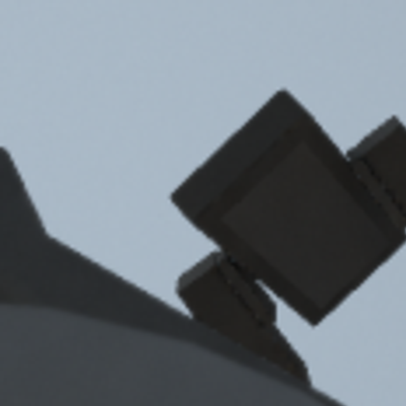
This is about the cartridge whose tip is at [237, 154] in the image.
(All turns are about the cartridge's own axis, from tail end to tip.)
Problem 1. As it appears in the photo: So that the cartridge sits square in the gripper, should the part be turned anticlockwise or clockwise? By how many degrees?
9° clockwise

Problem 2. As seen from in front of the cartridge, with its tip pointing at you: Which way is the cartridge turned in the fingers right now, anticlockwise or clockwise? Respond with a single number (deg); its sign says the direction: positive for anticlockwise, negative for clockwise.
9
